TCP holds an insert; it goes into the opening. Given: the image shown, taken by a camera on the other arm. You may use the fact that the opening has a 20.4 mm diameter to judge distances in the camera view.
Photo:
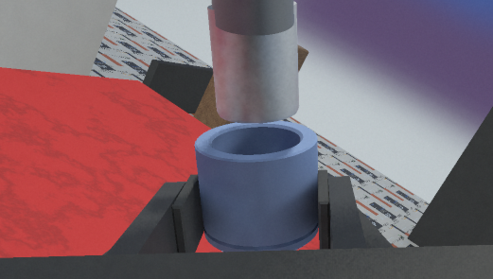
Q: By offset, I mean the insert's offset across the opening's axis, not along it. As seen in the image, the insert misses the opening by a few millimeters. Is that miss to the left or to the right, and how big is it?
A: To the right, 0.9 mm
